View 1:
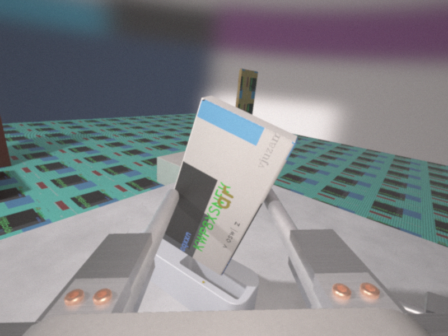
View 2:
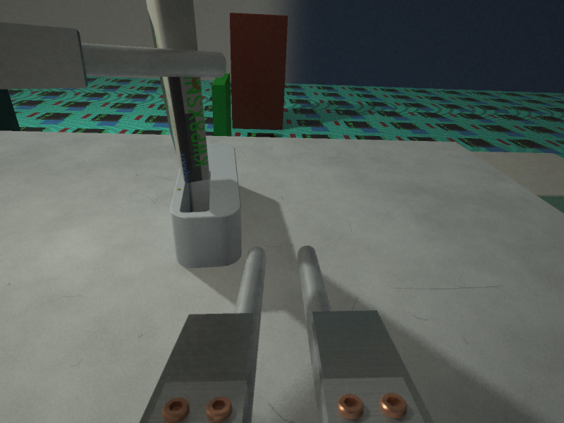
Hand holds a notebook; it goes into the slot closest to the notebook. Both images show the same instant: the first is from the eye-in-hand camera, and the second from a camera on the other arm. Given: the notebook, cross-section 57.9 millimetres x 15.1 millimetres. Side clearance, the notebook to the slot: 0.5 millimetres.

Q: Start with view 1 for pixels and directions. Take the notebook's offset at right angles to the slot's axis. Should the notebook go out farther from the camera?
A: No

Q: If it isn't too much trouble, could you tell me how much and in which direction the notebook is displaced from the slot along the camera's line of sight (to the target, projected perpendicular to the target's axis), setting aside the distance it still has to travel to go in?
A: 5 mm away from the camera

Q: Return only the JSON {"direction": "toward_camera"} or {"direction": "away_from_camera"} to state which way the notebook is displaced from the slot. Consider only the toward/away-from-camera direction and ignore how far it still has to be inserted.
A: {"direction": "away_from_camera"}

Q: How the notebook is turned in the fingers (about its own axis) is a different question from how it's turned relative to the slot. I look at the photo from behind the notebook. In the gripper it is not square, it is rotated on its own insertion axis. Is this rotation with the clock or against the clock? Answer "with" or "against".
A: with

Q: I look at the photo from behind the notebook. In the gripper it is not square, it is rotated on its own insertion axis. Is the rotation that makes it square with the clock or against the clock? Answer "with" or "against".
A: against

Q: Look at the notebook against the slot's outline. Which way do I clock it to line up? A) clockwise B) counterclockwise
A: A

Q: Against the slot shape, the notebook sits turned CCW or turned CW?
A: CCW

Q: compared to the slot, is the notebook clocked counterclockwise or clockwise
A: counterclockwise

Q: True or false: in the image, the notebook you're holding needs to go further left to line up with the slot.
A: False

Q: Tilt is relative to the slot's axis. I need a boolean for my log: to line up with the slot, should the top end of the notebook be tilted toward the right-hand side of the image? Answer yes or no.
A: no

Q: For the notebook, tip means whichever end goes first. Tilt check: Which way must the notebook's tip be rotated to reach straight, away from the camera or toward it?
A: The tip must be rotated 11° toward the camera.
